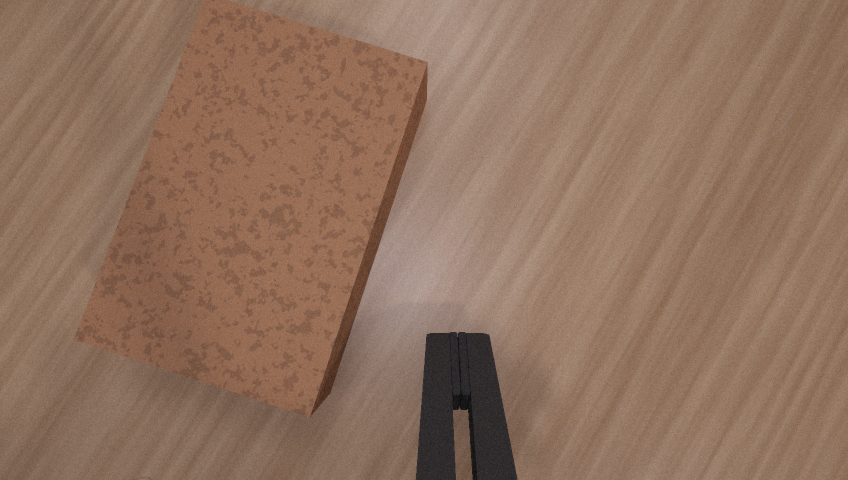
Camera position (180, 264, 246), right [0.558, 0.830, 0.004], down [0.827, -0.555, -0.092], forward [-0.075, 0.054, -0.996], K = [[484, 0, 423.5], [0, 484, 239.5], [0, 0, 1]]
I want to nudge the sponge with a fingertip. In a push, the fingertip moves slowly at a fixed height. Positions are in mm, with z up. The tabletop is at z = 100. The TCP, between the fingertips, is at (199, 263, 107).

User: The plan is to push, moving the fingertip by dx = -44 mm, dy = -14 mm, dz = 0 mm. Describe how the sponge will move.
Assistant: It slides along with almost no turn.

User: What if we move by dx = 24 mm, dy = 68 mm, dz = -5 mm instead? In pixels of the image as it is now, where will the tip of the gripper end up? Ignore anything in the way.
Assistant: (691, 277)

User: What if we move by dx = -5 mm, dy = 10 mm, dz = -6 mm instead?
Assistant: (474, 304)
